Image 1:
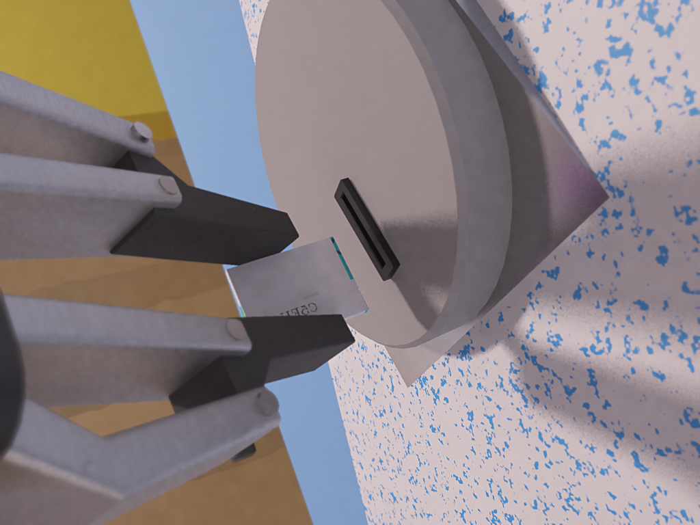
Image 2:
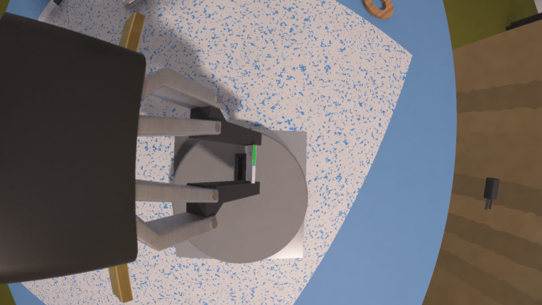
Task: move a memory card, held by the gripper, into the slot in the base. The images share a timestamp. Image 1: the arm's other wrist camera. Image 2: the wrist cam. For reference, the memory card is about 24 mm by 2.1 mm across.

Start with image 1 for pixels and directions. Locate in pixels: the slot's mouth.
[362, 229]
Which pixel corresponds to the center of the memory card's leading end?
[350, 273]
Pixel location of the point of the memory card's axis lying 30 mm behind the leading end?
[248, 307]
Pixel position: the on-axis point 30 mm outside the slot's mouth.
[265, 261]
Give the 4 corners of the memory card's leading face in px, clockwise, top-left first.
[333, 236], [369, 309], [367, 312], [331, 239]
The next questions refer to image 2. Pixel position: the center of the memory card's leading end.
[248, 161]
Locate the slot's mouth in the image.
[240, 172]
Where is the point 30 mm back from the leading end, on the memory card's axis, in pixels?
[253, 164]
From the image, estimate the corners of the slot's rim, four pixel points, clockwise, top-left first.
[238, 157], [242, 157], [241, 188], [238, 188]
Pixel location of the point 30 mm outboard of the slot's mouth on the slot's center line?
[240, 174]
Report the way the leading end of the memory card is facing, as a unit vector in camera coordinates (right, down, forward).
[-0.20, -0.01, 0.98]
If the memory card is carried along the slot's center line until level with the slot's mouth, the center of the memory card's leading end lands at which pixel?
[247, 161]
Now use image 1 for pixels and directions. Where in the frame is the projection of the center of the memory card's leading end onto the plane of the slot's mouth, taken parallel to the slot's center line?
[371, 265]
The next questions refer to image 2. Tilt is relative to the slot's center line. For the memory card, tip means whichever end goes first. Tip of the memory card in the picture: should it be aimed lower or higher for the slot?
lower
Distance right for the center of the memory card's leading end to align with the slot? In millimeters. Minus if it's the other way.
-6
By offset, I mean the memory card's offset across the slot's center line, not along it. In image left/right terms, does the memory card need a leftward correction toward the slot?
Yes
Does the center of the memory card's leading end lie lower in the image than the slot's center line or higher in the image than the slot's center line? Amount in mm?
higher, 9 mm
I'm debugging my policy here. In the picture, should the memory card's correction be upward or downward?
Downward
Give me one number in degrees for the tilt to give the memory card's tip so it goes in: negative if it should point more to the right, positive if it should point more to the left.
-4°
